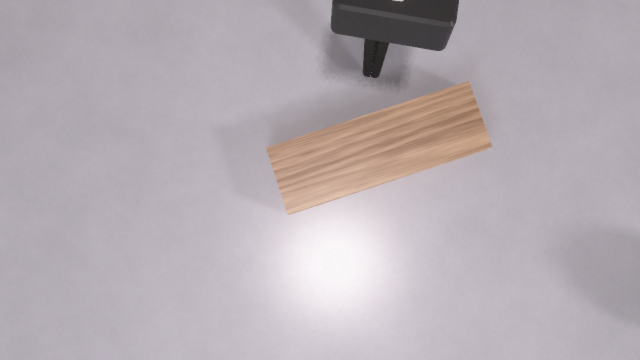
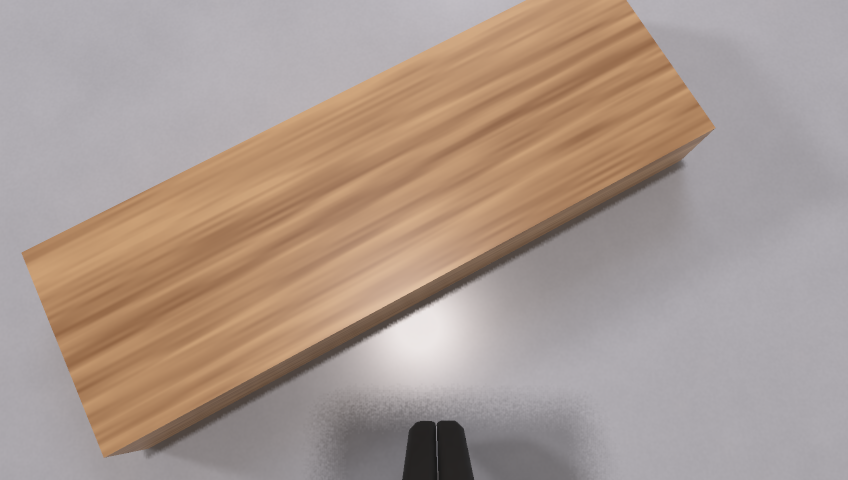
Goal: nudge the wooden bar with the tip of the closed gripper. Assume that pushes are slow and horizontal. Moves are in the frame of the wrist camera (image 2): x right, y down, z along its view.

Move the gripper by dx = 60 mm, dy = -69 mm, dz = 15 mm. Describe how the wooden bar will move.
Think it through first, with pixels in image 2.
The push goes from [436, 427] to [697, 102].
In image 2, it goes mostly up.
The center of mass is at [377, 202]. Projected to the push's height, it's at [378, 206].
The push's line passes right of the center of mass.
Pushing up, right of the center of mass, turns it counterclockwise.
Answer: It slides, and turns counterclockwise by about 5° (seen from above).
